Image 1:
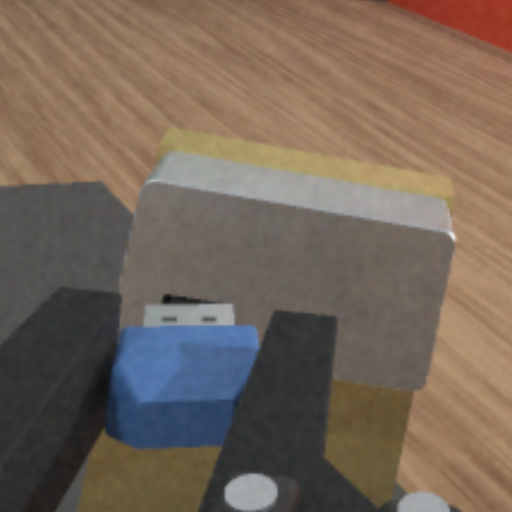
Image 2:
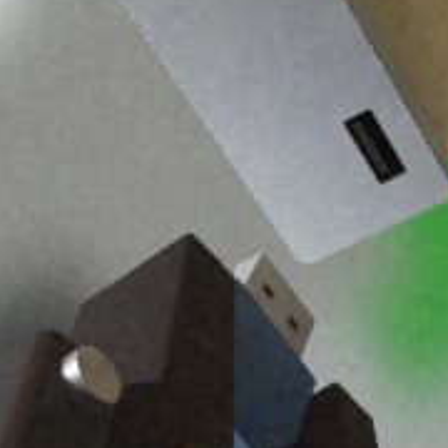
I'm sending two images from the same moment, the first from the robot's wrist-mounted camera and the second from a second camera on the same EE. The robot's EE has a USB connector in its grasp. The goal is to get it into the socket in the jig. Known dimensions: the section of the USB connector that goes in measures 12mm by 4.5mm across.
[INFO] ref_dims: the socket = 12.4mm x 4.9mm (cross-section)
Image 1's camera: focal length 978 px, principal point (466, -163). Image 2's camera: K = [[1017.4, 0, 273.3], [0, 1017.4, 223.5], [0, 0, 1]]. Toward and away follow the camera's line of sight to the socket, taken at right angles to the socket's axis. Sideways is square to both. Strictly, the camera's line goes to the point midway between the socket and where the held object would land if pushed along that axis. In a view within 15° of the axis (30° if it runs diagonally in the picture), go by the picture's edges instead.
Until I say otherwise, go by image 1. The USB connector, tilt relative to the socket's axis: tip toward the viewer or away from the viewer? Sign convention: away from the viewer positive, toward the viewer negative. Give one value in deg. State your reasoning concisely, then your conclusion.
Tip at (188, 320)
20 mm back along its center line: (185, 384)
If it were straight, that would be at (158, 399)
The difference has a component of 20.6 px toward the viewer
At about 8.56 px/mm, that's 20.6 / 8.56 = 2.4 mm
Its rear end leans asin(2.4 / 20) = 7° that way, so its tip points away from the viewer
So: 7
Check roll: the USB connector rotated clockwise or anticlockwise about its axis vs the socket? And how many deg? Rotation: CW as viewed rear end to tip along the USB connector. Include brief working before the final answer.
Across its tip, its midline runs from (143, 320) to (231, 320)
Matched to the socket, that would run from (144, 316) to (230, 324)
So it's rolled about 6° anticlockwise
So: anticlockwise, 6 degrees
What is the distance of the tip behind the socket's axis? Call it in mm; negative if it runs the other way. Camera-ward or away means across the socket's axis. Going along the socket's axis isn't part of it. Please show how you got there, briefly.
Image 1: tip at (188, 320), socket at (196, 313)
Image 2: tip at (277, 292), socket at (375, 147)
Let g be the gap along the axis, d the offset away from image 1's camera, and s the offset to the right in image 1
s ≈ -0.8 mm
In image 1 it looks 1.1 mm out along the axis: 0.43 g + 0.9 d = 1.1
In image 2 it looks 18.8 mm out along the axis: 0.43 g - 0.3 d - 0.85 s = 18.8
Solving: g = 32.2 mm, d = -14.2 mm
So: -14.2
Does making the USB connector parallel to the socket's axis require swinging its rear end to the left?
yes
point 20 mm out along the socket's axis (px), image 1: (174, 374)
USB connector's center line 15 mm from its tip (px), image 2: (247, 354)
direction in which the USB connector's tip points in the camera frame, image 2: [0.24, -0.43, 0.87]
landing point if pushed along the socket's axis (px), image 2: (292, 180)
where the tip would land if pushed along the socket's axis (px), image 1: (220, 233)
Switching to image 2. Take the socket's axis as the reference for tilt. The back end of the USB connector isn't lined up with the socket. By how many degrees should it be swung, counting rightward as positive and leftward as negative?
+9°
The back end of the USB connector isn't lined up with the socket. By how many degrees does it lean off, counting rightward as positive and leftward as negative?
-9°
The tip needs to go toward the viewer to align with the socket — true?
yes
